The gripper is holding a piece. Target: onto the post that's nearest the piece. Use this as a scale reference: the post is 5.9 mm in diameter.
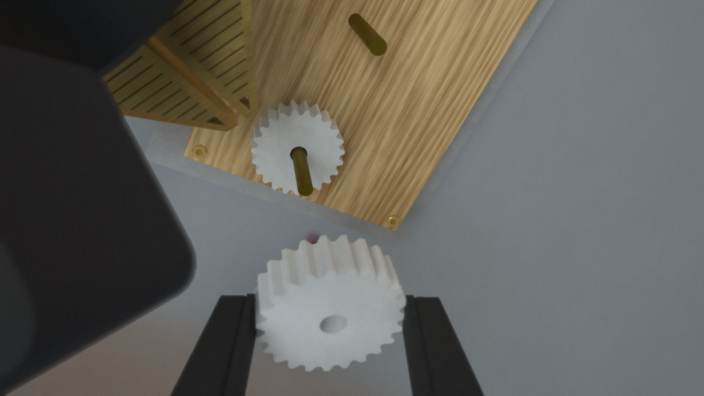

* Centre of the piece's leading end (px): (326, 289)
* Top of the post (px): (305, 189)
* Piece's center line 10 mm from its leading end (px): (332, 316)
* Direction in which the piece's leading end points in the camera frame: [-0.19, -0.59, 0.78]
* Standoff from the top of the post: 59 mm
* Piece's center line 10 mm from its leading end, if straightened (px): (331, 313)
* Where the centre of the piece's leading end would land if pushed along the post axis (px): (307, 189)
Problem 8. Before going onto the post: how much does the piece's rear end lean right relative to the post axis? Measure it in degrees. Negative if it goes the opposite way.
0
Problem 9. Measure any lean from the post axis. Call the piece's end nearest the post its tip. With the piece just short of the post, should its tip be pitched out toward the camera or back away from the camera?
Back away from the camera
